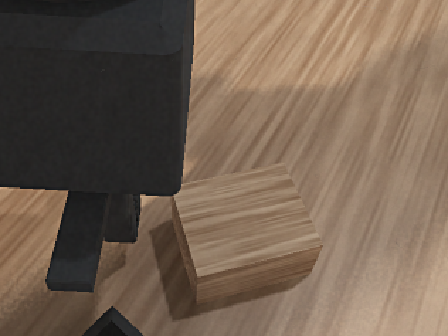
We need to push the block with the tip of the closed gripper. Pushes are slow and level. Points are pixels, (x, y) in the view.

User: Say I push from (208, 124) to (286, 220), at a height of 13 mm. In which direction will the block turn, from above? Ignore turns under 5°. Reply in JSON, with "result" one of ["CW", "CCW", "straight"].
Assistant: {"result": "CW"}
